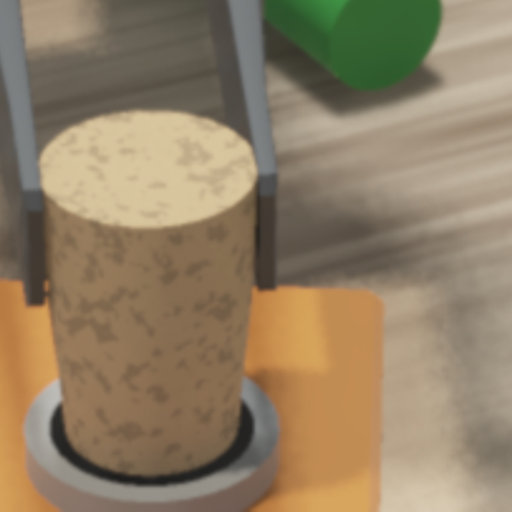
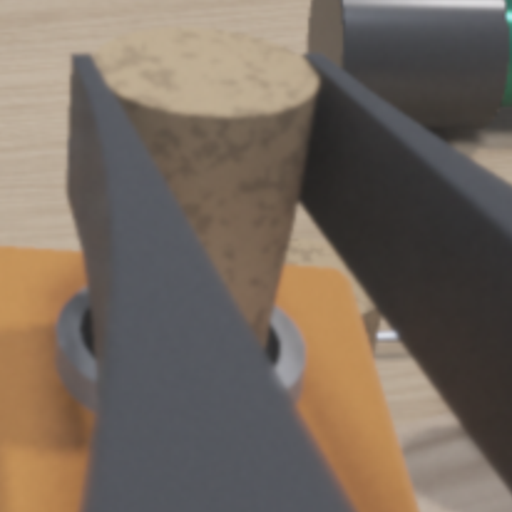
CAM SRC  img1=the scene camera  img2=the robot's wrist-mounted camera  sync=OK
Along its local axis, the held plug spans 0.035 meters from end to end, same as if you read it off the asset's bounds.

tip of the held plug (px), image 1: (151, 424)

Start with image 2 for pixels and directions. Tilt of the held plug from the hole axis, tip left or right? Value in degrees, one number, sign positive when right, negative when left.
0

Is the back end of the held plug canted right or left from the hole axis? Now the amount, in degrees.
0°
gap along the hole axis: 0.2 mm
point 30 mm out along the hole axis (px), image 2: (197, 111)
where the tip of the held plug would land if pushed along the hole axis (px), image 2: (179, 335)
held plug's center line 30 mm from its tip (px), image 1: (148, 206)
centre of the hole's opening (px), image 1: (151, 426)
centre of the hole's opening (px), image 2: (179, 335)
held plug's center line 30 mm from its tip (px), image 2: (199, 110)
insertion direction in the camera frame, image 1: [0.00, 0.89, 0.45]
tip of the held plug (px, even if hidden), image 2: (179, 333)
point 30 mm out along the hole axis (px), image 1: (150, 208)
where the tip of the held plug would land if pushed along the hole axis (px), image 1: (151, 426)

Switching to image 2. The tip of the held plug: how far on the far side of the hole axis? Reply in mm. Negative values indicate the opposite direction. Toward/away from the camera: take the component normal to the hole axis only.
0.0
